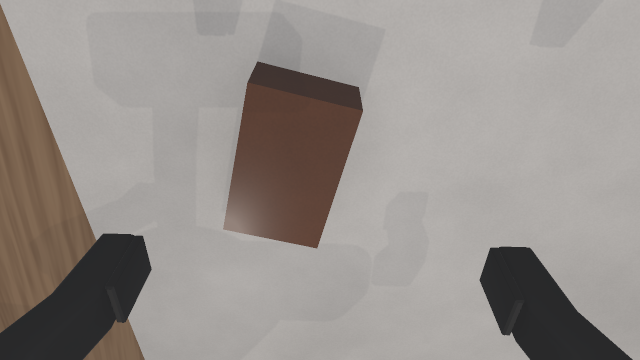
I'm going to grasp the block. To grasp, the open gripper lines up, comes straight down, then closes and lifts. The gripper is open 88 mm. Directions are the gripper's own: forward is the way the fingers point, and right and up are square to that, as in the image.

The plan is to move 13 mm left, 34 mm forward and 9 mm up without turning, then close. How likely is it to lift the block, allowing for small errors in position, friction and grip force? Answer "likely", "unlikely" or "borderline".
borderline
